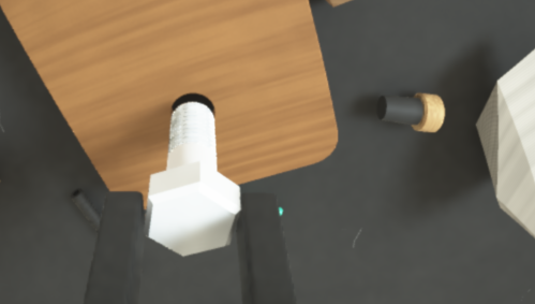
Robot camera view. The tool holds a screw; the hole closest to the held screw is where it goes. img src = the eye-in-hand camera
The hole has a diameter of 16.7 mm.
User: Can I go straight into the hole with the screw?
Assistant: Yes. It's lined up and straight, so guide it straight in.
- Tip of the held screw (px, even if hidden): [192, 120]
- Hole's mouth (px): [192, 112]
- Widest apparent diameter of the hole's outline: 44 px
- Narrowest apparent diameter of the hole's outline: 38 px
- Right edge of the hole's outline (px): [215, 112]
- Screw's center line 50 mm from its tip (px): [191, 216]
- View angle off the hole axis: 30.8°
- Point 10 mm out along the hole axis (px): [192, 126]
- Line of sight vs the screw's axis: 31.8°
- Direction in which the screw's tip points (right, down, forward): [-0.01, -0.65, 0.76]
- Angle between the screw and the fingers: 0.0°
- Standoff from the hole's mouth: 5.6 mm
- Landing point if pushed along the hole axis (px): [192, 112]
